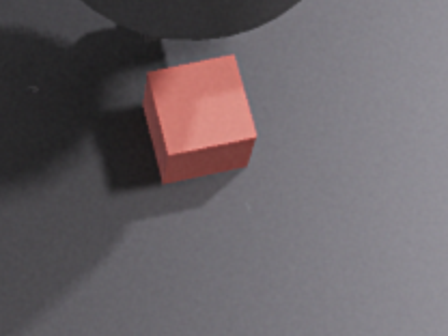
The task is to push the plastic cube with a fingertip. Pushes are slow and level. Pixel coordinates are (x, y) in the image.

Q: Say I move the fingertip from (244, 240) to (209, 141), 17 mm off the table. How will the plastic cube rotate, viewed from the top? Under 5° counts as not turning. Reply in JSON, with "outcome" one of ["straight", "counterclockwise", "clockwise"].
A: {"outcome": "straight"}
